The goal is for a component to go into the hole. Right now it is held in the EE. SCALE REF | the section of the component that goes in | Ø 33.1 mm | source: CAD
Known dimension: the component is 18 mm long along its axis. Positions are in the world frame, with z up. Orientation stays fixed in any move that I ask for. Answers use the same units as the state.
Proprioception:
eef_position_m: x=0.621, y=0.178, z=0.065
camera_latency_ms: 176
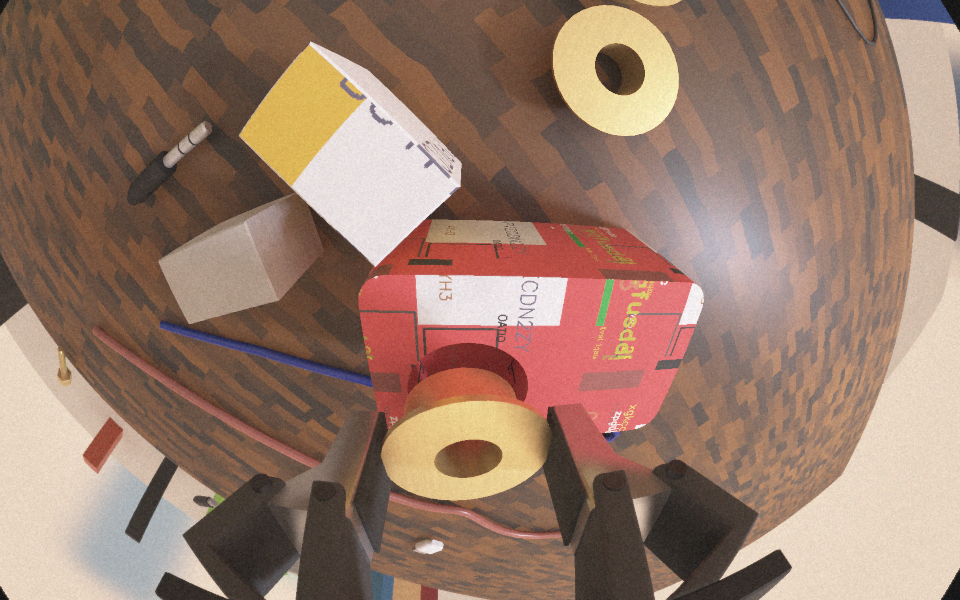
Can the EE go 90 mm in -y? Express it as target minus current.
x=0.000, y=-0.090, z=0.000
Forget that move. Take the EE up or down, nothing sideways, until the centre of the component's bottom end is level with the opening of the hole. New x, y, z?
x=0.621, y=0.178, z=0.060
